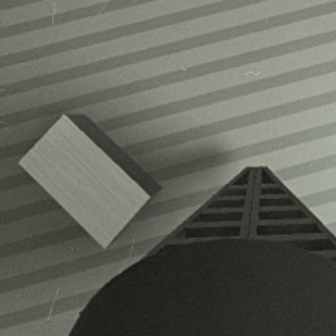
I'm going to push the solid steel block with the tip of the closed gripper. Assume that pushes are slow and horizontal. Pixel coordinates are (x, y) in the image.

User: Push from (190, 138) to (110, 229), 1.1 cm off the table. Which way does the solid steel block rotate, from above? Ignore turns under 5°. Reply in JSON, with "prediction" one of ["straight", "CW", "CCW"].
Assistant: {"prediction": "CW"}
